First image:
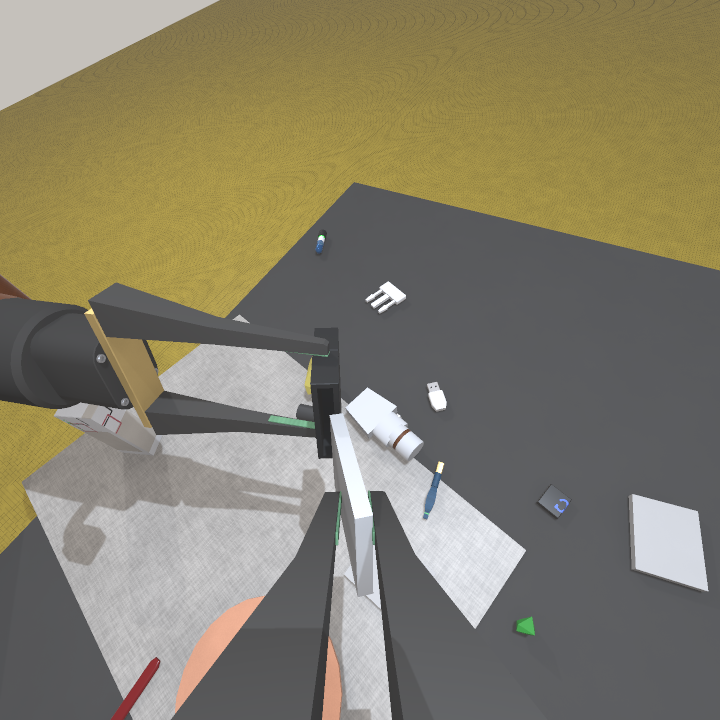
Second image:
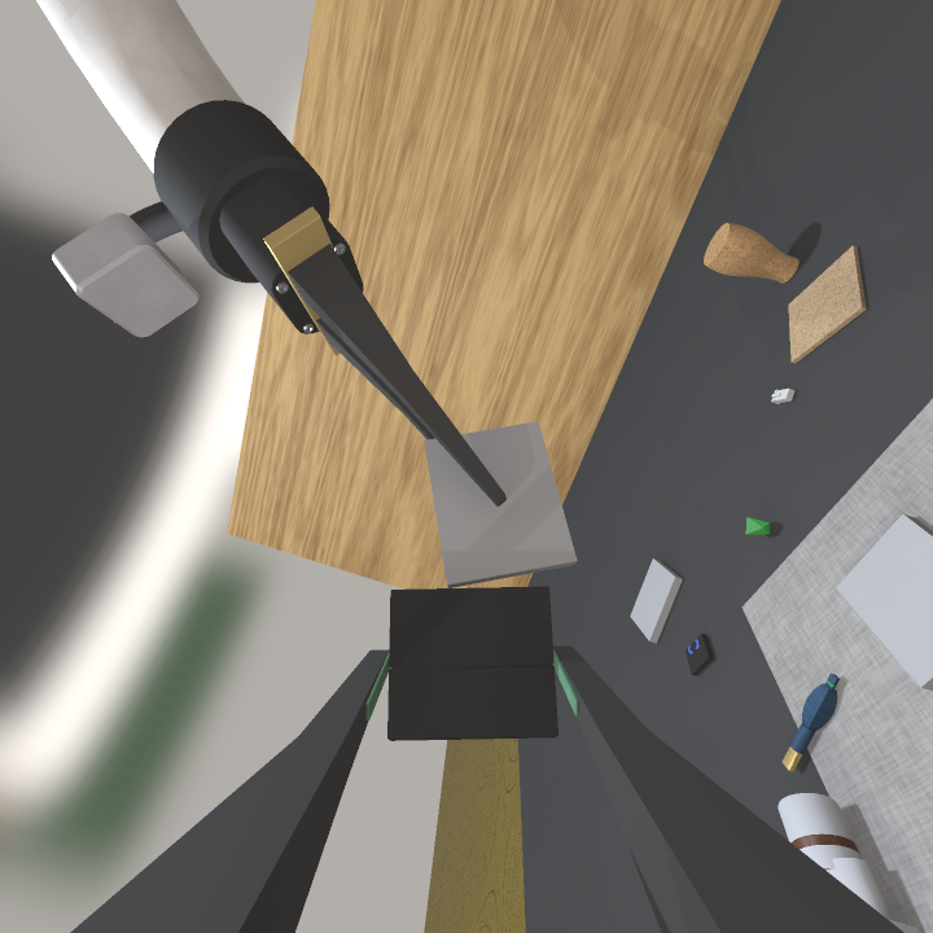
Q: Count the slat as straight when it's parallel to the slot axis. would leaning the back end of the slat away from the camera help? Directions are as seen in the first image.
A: yes

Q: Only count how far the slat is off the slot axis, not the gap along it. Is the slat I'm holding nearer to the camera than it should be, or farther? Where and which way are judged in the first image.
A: It's farther than it should be.

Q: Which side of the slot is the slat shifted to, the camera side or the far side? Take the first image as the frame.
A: The far side, 16 mm.

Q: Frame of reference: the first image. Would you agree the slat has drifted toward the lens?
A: No

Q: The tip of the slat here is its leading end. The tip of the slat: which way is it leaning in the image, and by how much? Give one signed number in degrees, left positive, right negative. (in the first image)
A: 9°

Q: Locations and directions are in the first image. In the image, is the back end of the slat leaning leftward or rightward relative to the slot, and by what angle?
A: Rightward, 9°

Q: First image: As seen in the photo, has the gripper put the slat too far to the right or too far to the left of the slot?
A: It has put it too far to the right.
